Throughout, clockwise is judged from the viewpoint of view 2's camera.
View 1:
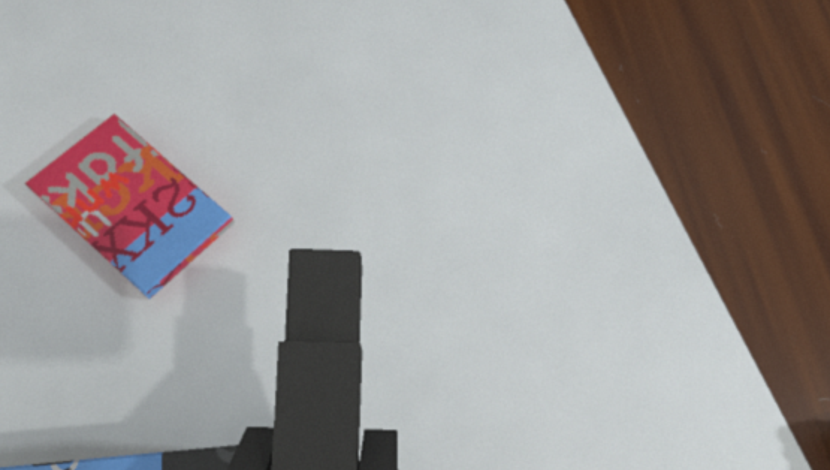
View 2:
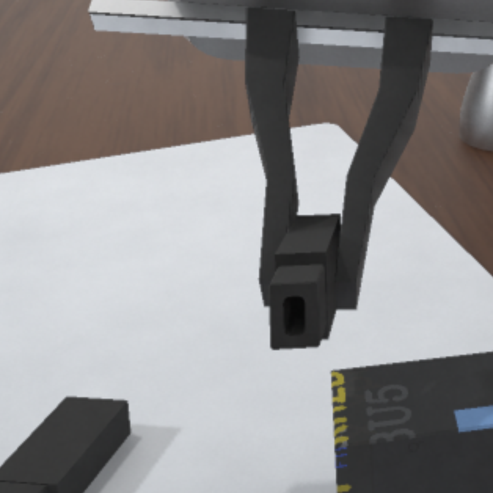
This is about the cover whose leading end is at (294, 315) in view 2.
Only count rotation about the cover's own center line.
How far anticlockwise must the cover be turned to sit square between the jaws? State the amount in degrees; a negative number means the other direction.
-5.3

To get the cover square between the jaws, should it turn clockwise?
Yes
